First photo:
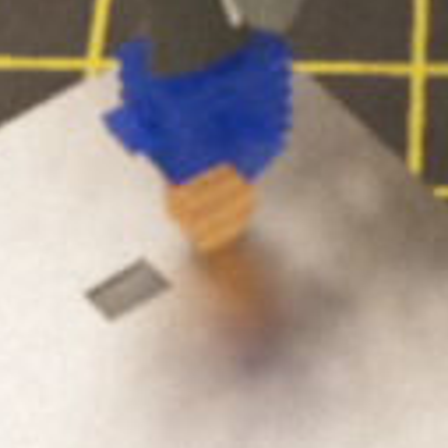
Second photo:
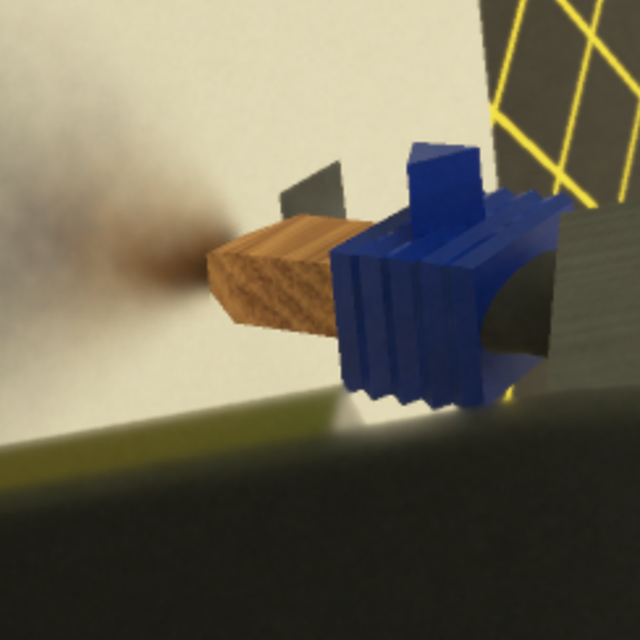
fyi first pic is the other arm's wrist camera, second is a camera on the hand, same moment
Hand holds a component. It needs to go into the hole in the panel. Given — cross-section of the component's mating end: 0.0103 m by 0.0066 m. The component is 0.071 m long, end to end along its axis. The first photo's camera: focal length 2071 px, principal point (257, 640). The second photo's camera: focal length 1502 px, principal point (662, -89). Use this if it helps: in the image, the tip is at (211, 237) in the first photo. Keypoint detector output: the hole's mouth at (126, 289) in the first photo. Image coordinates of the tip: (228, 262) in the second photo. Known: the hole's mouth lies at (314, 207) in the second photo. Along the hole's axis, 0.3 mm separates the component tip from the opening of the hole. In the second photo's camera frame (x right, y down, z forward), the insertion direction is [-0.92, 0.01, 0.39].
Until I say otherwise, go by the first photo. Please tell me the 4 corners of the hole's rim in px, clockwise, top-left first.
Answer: (79, 293), (144, 255), (173, 286), (109, 324)
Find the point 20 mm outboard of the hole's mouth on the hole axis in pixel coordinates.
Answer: (111, 182)
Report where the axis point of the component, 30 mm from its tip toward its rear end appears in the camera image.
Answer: (203, 63)
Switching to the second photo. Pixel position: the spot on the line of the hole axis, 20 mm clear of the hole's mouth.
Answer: (485, 221)
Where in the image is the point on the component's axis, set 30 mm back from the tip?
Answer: (503, 296)
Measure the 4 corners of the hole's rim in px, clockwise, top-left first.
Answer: (278, 193), (339, 158), (347, 221), (287, 259)
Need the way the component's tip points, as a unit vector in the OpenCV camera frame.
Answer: [-0.90, 0.00, 0.43]
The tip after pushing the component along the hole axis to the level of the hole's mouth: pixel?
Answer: (226, 262)
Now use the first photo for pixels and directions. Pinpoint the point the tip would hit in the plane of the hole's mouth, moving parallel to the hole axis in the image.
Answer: (211, 238)
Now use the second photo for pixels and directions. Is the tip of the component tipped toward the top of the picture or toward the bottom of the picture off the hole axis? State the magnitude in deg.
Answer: Up, 1 degree
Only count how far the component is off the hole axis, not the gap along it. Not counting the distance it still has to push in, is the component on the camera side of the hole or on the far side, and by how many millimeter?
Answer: On the camera side, 12.7 mm.
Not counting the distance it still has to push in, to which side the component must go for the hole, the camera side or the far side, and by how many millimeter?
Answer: To the far side, 12.7 mm.
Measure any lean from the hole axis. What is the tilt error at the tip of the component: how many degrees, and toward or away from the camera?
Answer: 2° away from the camera
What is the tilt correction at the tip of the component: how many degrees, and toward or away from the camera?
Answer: 2° toward the camera
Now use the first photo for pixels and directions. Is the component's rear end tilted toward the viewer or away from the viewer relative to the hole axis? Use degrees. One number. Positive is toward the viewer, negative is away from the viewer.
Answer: -1
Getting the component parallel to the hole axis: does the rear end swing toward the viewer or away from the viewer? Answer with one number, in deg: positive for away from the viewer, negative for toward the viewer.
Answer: -1
